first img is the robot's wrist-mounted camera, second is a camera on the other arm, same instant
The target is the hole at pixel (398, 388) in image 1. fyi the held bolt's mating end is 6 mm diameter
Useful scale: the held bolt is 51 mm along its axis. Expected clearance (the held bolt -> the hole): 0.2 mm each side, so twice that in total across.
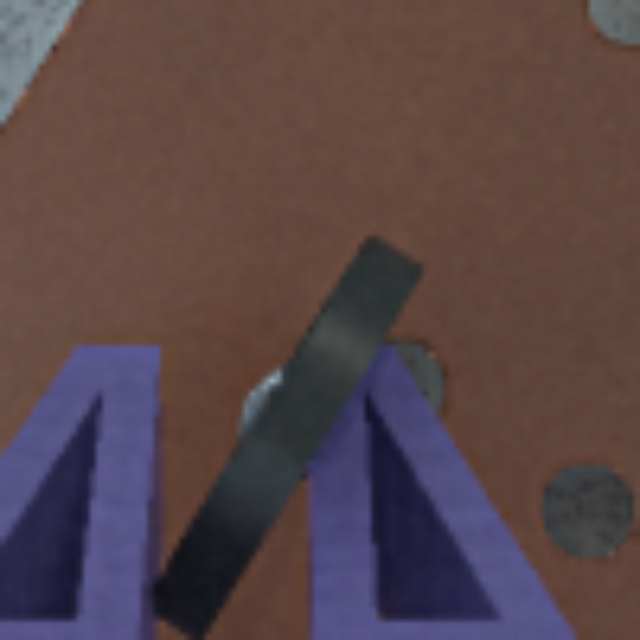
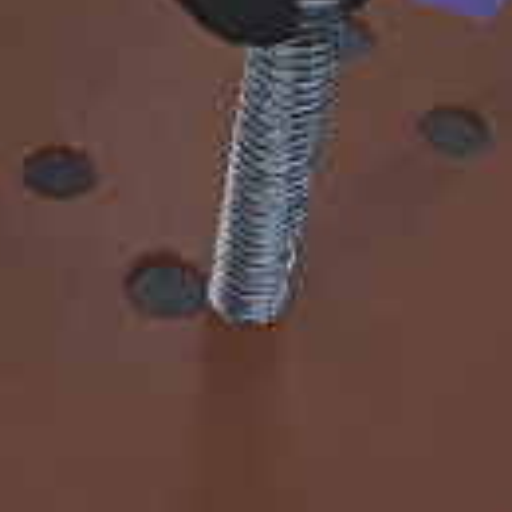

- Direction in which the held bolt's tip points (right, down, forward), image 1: [0.04, 0.22, 0.98]
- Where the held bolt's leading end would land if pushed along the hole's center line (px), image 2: [245, 299]
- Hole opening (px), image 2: [168, 282]

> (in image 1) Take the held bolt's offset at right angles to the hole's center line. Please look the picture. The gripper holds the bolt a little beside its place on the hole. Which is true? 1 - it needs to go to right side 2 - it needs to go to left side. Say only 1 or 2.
1
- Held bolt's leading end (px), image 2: [245, 297]
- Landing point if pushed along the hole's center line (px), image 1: [309, 401]
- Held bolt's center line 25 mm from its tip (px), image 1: [296, 420]
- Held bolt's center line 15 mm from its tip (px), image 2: [271, 161]

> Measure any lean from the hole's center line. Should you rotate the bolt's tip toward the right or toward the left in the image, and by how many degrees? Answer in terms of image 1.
Toward the left, 2°

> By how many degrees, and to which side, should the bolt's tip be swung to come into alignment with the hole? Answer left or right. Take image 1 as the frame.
2 degrees, left
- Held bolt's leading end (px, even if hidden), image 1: [309, 401]
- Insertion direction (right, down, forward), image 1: [0.00, 0.21, 0.98]
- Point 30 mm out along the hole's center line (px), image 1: [419, 413]
